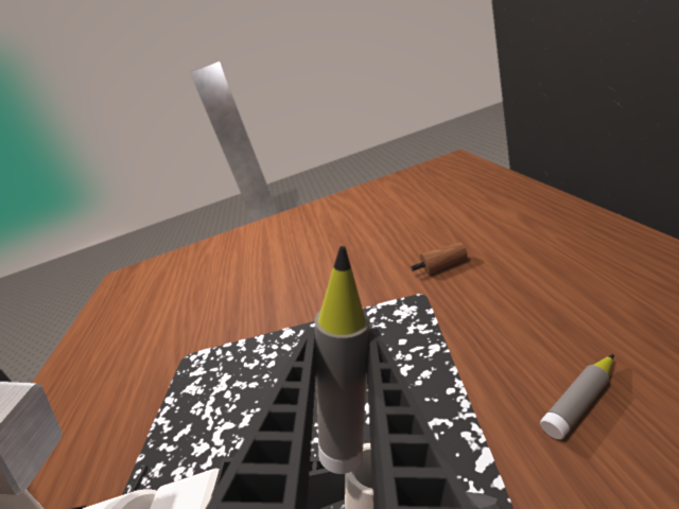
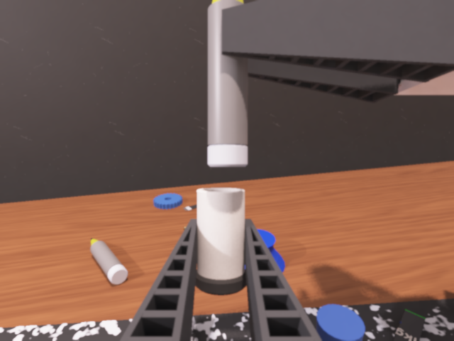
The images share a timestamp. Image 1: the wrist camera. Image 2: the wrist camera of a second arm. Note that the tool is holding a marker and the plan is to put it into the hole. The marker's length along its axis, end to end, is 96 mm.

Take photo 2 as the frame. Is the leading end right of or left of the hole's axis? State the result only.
Right

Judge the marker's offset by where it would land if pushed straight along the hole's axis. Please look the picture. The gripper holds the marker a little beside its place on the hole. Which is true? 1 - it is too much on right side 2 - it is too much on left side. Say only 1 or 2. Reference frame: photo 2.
1

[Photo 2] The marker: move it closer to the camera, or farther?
Farther
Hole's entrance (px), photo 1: [373, 467]
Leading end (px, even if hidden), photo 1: [340, 454]
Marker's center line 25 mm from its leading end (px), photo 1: [341, 412]
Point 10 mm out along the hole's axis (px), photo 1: [374, 452]
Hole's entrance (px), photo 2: [220, 189]
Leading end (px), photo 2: [227, 166]
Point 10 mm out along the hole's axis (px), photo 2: [220, 170]
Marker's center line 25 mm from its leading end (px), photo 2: [227, 111]
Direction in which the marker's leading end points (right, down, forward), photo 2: [0.00, 1.00, 0.03]
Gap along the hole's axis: 11.9 mm
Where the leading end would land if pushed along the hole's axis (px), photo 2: [227, 192]
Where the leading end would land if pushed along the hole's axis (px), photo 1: [340, 472]

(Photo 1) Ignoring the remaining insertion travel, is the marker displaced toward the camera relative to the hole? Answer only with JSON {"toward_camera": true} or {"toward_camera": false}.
{"toward_camera": true}

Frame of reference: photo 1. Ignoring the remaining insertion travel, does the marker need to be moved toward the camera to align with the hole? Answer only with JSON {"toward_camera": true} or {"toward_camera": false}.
{"toward_camera": false}

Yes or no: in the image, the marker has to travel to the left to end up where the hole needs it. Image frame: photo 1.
No

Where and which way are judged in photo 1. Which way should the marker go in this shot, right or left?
It should go right.
